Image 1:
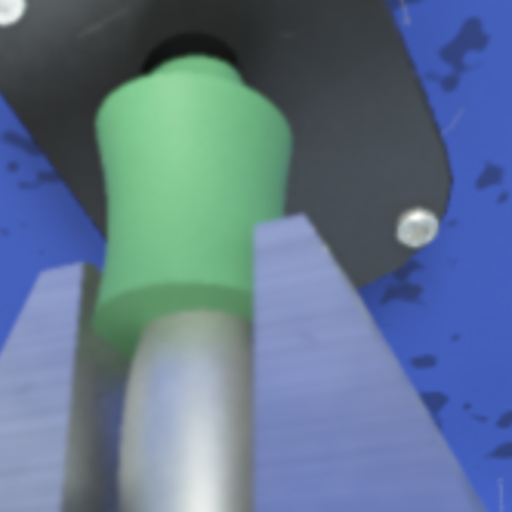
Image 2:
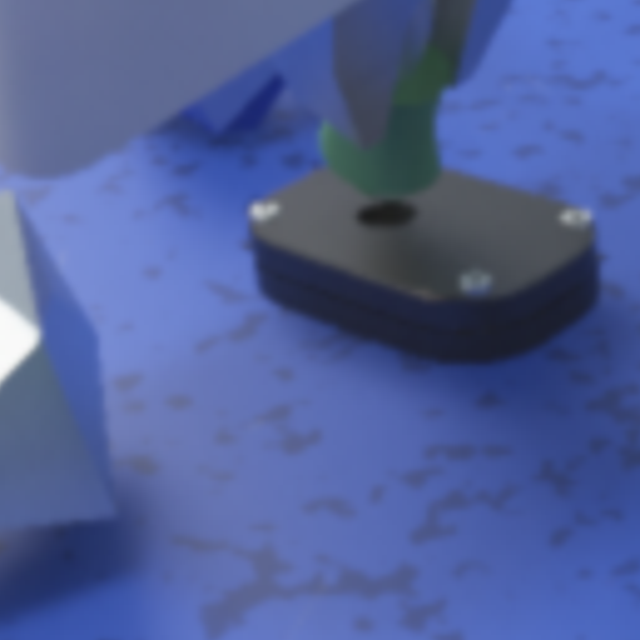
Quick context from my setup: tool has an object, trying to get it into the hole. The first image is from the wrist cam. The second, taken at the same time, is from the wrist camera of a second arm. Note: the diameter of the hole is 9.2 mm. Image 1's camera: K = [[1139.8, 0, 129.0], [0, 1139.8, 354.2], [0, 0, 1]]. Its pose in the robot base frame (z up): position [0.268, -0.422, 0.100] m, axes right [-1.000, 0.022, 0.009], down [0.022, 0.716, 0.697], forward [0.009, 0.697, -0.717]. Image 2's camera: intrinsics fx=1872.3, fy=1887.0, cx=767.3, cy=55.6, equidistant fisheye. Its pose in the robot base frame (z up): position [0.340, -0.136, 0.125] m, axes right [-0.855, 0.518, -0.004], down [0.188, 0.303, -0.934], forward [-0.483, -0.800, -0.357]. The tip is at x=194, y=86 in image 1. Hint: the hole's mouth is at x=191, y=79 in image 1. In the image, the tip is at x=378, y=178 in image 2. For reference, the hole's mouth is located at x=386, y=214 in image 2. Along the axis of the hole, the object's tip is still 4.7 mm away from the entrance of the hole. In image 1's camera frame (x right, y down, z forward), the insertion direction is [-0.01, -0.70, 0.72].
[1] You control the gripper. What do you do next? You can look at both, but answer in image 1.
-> Tilt the object's rear end 3.4 deg right and 23.1 deg toward the camera, pivoting on its tip. Move the object 2.2 mm away from the camera. Then push it straight in.
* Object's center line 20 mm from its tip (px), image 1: x=198, y=300
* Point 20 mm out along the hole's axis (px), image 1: x=203, y=217
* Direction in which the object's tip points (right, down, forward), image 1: [0.00, -0.92, 0.38]
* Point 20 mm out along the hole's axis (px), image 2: x=375, y=83
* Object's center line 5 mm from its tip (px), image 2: x=380, y=154
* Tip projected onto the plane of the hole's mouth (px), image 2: x=381, y=208
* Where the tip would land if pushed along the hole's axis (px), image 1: x=191, y=57

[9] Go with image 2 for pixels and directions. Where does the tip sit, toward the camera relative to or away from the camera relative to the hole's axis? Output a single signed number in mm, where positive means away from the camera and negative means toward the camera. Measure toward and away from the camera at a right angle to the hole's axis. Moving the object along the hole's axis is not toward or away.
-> 2.1
